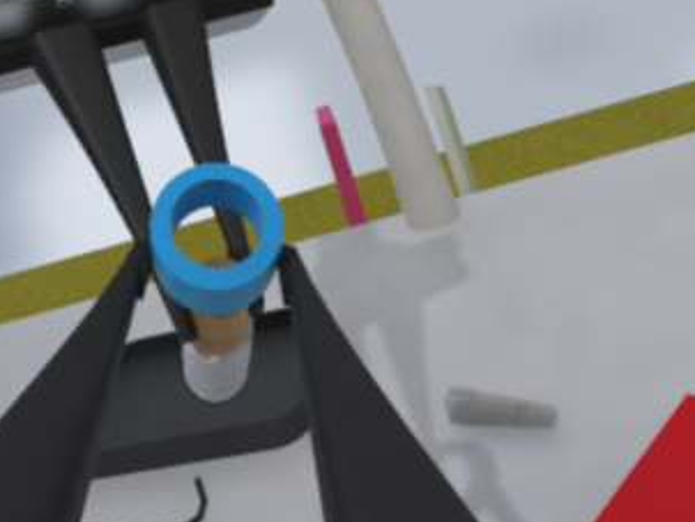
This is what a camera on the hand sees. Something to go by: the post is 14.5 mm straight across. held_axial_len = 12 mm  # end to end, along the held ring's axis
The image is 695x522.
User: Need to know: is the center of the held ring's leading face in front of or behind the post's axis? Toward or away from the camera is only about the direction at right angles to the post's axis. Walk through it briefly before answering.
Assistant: Leading end at x=215, y=248, post at x=220, y=286
Gap along the axis ≈ 14.0 mm
Pushed straight on, it lands at x=214, y=275
Its miss has a component of 10.5 px away from the viewer
Scale that way ≈ 4.15 px/mm
Offset = 10.5 / 4.15 = 2.5 mm
=> Behind
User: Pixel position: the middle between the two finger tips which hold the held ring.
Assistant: x=215, y=251
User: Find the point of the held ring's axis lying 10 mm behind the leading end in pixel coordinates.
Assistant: x=216, y=226
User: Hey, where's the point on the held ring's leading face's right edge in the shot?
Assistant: x=278, y=251
